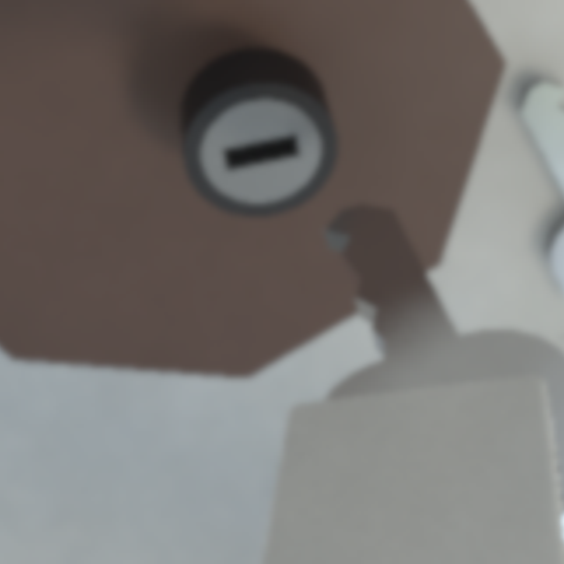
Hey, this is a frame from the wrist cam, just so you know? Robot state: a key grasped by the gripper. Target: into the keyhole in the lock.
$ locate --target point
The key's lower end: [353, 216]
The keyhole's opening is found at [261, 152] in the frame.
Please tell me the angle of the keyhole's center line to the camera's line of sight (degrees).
31°

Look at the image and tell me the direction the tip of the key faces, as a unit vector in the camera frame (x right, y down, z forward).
[-0.29, -0.42, 0.86]

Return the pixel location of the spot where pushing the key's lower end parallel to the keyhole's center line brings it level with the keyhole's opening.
[340, 170]

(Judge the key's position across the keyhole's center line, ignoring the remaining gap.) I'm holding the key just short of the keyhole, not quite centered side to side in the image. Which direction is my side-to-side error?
Rightward.

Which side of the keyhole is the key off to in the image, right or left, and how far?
Right, 9 mm

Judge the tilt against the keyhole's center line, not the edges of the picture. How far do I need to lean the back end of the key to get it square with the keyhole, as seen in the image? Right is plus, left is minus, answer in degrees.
-5°

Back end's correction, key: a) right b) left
b

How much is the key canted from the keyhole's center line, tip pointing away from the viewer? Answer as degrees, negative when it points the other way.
+1

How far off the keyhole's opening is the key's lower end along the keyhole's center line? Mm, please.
11 mm

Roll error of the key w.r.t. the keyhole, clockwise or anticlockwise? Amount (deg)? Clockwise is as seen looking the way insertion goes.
Anticlockwise, 2°

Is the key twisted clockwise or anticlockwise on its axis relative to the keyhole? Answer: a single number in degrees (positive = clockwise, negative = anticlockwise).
-2

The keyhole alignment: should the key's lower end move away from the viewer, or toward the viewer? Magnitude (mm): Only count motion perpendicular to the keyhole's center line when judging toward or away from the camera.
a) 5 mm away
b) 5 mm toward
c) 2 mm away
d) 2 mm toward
b

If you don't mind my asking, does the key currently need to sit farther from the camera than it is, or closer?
closer

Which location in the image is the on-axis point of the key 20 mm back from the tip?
[399, 314]

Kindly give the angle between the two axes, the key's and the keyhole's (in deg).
5°
